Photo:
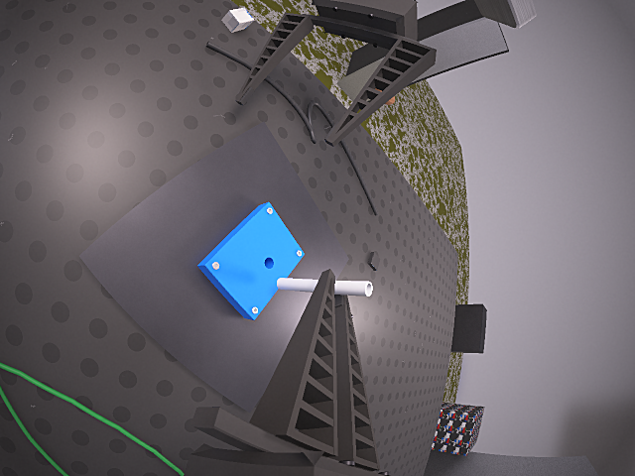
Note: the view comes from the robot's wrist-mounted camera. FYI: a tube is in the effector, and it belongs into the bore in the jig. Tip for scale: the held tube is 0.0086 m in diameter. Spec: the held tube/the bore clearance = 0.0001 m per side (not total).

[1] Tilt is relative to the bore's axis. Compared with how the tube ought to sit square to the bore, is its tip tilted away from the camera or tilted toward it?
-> Toward it
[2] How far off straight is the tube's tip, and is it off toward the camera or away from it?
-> 3°, toward the camera
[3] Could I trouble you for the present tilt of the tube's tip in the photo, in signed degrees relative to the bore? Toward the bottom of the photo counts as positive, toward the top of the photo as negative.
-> -3°
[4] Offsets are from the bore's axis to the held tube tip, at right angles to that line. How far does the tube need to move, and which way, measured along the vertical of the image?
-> 15.7 mm toward the top
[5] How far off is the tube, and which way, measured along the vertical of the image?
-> 15.7 mm toward the bottom
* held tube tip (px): (281, 283)
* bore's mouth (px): (269, 263)
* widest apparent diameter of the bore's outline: 11 px
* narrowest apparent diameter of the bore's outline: 9 px
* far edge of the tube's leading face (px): (285, 283)
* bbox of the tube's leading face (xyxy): [276, 277, 285, 289]
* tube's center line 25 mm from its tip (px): (306, 285)
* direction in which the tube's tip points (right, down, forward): [-0.76, 0.08, 0.64]
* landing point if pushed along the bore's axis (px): (270, 283)
